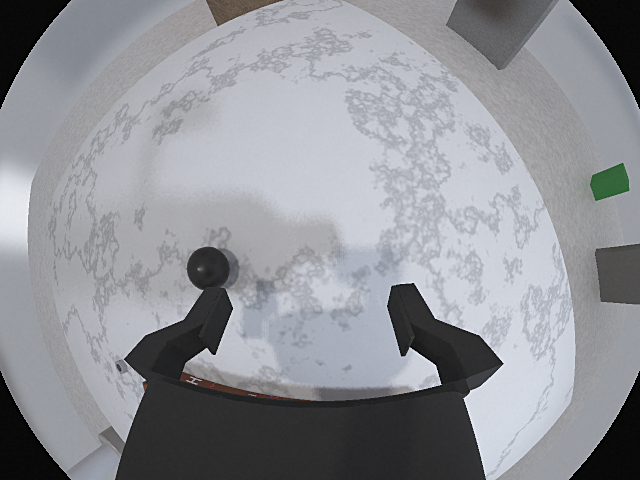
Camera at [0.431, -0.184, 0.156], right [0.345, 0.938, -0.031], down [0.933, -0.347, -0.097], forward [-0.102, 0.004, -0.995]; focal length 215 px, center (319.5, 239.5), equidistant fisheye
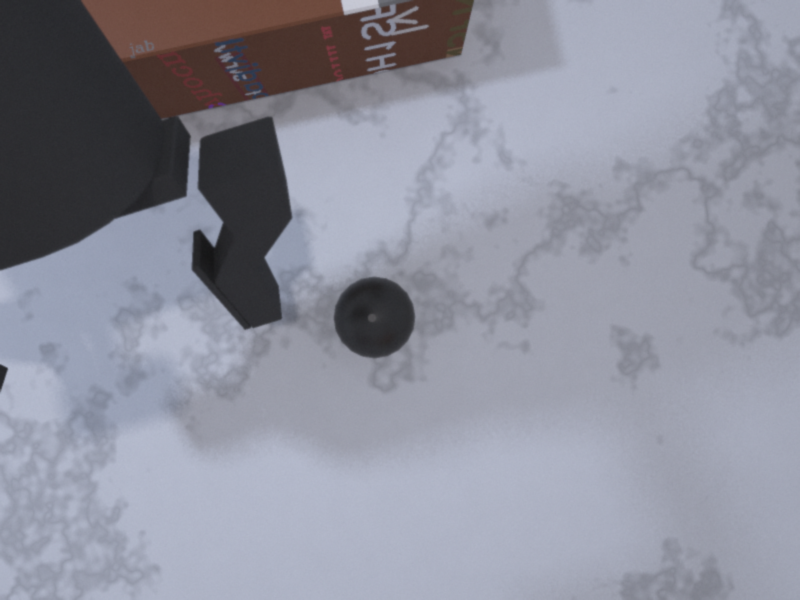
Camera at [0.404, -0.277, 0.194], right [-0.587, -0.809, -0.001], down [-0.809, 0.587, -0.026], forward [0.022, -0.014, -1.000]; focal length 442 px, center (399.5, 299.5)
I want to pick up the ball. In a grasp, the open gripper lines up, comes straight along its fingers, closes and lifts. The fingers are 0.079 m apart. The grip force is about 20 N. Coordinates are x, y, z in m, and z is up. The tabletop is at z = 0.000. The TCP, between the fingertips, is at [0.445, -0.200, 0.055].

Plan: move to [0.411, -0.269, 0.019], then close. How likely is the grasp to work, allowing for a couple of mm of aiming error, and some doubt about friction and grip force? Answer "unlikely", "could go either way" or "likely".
likely

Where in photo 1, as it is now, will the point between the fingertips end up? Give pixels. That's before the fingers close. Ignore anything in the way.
[206, 273]
